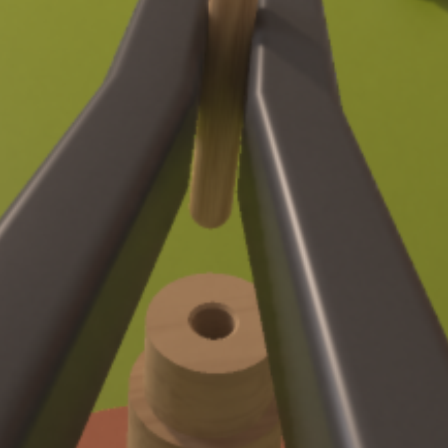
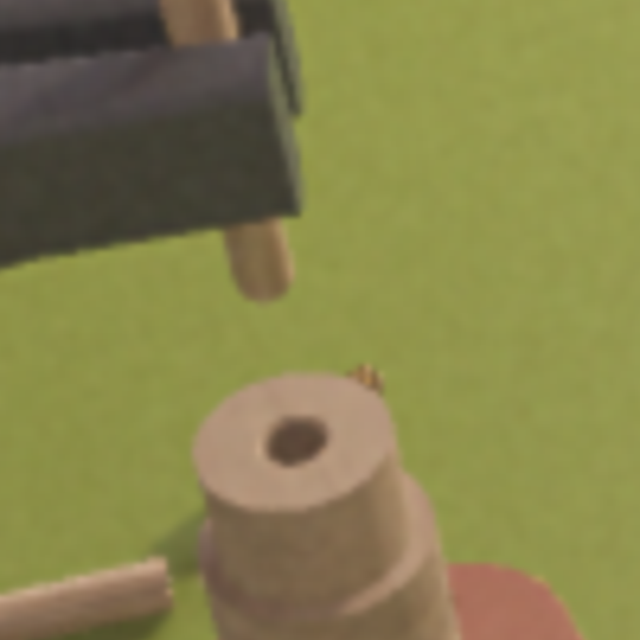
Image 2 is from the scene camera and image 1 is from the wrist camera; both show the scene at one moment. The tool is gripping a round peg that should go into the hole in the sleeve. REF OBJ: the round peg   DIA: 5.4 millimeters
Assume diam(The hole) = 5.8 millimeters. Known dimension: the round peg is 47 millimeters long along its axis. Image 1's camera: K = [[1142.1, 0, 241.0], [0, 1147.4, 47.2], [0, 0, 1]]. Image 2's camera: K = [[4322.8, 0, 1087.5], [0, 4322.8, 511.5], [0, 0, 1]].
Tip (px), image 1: [208, 222]
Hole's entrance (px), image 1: [213, 320]
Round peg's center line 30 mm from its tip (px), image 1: [231, 18]
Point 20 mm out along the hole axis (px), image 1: [223, 203]
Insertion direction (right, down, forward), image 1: [-0.07, 0.85, 0.53]
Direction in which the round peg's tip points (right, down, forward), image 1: [-0.10, 0.84, 0.53]
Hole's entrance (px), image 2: [293, 440]
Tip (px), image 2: [268, 295]
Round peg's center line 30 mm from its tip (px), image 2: [202, 33]
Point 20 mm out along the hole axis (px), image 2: [253, 275]
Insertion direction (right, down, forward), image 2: [0.04, 0.71, 0.70]
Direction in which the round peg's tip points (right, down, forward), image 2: [0.05, 0.69, 0.72]
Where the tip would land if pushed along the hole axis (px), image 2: [299, 427]
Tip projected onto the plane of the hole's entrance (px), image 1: [202, 316]
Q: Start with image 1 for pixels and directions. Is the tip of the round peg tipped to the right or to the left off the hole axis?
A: Left
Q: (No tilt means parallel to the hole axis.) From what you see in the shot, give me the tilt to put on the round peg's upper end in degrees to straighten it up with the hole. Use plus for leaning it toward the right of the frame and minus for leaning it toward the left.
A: -2°
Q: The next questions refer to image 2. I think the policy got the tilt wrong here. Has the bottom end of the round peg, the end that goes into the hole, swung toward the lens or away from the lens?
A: away
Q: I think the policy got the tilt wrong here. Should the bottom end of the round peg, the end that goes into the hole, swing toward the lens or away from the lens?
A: toward
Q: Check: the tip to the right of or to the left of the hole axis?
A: Right
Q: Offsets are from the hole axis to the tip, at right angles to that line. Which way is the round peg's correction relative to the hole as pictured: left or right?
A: Left
